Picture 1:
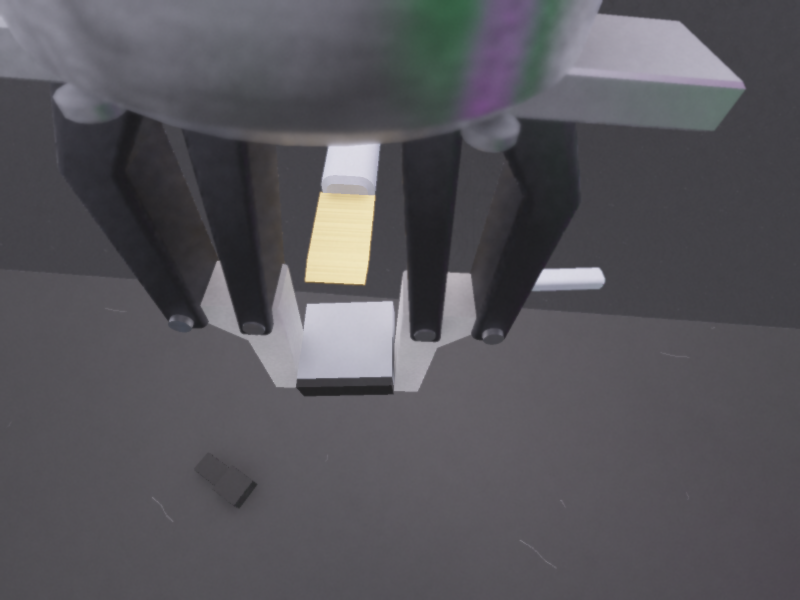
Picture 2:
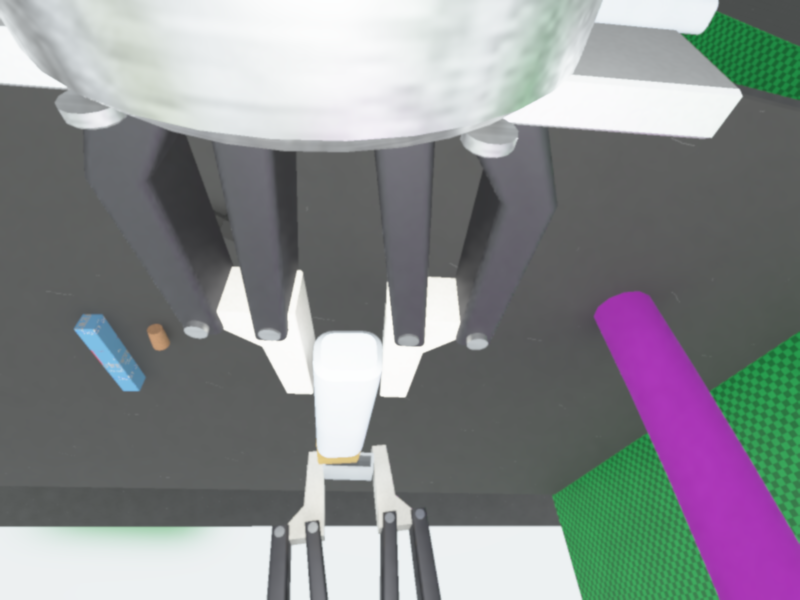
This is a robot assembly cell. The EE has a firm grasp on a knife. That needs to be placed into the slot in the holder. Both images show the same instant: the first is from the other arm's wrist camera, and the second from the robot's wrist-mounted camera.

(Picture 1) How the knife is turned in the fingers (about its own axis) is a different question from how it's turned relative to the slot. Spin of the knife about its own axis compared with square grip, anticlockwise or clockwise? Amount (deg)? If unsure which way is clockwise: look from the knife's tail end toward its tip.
anticlockwise, 5°
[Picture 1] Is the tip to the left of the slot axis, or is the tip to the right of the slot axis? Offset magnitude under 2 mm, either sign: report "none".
left
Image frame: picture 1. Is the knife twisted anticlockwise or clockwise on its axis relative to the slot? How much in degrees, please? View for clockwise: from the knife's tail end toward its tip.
anticlockwise, 5°
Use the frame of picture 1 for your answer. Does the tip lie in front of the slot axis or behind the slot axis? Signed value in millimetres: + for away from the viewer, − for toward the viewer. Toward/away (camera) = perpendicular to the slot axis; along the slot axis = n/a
-1.9
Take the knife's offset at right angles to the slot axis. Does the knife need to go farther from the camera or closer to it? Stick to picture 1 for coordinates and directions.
Farther from the camera, by 1.9 mm.
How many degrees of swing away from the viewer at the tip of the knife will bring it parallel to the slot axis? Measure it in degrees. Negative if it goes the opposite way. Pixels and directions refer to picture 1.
-1
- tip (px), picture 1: (335, 283)
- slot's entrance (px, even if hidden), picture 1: (351, 309)
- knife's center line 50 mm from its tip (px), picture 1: (351, 169)
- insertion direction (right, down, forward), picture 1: [0.00, 0.86, -0.51]
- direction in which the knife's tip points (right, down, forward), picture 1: [-0.04, 0.86, -0.50]
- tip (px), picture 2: (337, 462)
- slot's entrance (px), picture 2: (348, 460)
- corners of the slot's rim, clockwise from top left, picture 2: (326, 453), (371, 455), (371, 467), (325, 465)
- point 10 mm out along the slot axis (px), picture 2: (348, 454)
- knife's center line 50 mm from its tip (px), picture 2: (341, 429)
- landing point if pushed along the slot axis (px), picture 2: (337, 466)
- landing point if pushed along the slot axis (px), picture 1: (332, 304)
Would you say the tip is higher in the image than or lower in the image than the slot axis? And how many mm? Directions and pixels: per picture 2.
lower, 3.1 mm
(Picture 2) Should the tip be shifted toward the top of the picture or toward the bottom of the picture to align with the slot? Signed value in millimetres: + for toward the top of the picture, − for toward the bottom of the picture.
+3.1
